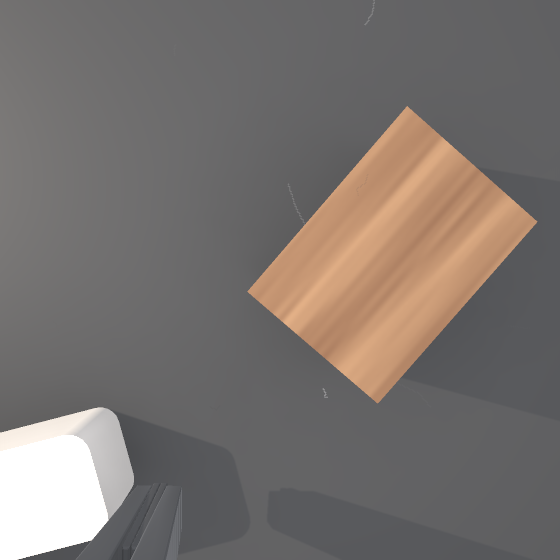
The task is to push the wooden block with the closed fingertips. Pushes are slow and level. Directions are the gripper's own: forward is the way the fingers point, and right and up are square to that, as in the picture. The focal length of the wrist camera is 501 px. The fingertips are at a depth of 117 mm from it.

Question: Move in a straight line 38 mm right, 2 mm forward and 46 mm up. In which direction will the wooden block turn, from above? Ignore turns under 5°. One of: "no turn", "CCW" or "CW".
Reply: no turn

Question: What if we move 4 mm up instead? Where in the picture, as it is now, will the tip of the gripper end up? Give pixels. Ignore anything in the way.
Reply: (161, 484)
